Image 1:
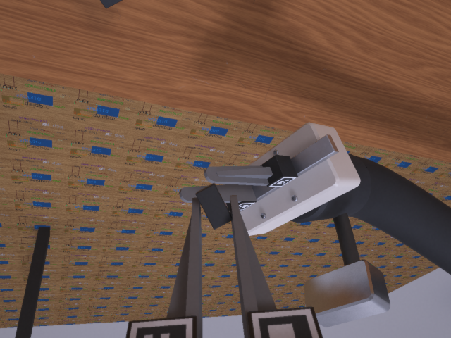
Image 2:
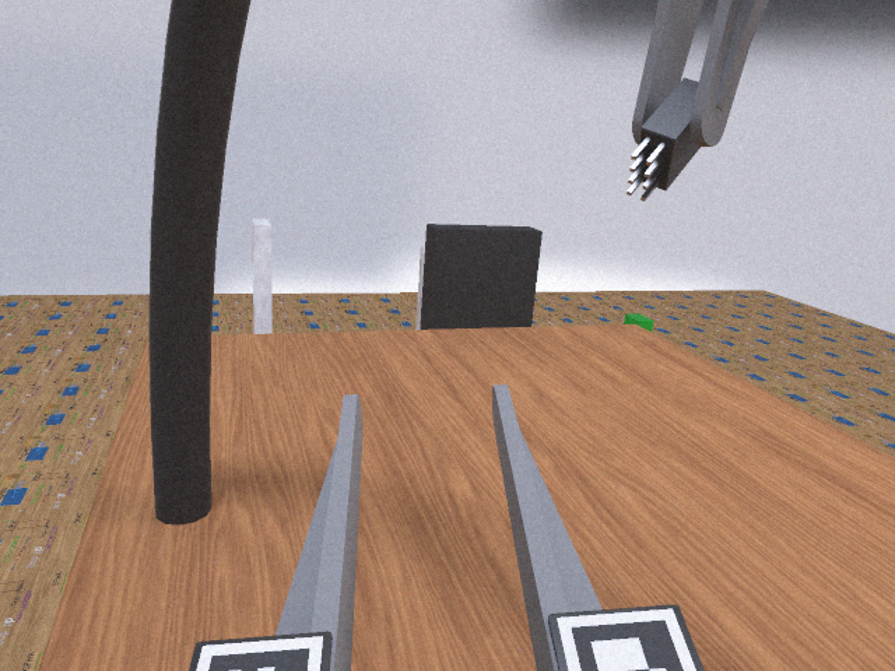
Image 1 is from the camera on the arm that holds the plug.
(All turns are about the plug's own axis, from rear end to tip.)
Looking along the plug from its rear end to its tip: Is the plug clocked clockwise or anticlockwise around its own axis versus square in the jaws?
anticlockwise

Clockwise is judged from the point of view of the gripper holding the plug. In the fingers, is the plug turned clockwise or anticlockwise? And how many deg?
24° anticlockwise

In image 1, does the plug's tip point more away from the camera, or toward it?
away

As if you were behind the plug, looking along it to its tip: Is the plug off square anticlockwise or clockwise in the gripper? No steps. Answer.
anticlockwise
